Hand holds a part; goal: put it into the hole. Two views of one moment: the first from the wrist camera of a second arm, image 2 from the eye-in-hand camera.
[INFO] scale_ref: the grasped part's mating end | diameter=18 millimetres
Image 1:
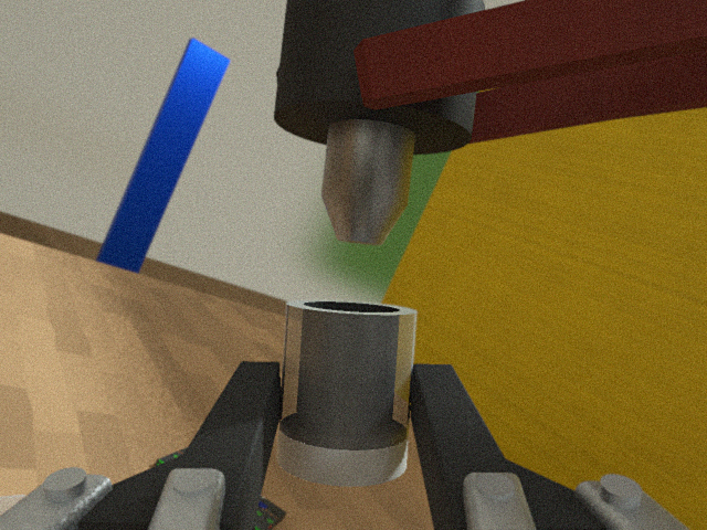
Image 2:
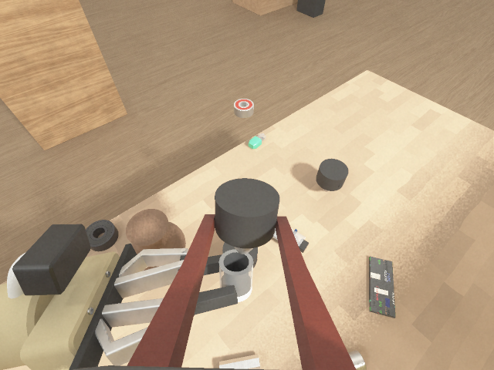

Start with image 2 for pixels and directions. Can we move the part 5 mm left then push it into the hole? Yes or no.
No. Swing the part's tail end 2° farther from the camera, pivoting on its tip. Then make that move, and push it straight in.
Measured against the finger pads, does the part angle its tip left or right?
left
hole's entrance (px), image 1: [351, 306]
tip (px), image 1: [359, 242]
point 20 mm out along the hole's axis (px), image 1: [358, 205]
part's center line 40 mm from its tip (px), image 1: [381, 50]
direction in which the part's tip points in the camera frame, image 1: [-0.11, 0.99, -0.01]
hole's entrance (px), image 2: [236, 261]
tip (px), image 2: [243, 249]
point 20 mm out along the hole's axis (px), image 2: [236, 241]
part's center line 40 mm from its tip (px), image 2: [246, 206]
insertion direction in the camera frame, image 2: [-0.03, 0.85, 0.52]
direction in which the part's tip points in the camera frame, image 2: [-0.06, 0.83, 0.56]
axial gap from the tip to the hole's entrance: 13 mm
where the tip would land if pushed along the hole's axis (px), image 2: [243, 262]
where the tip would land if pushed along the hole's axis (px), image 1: [355, 304]
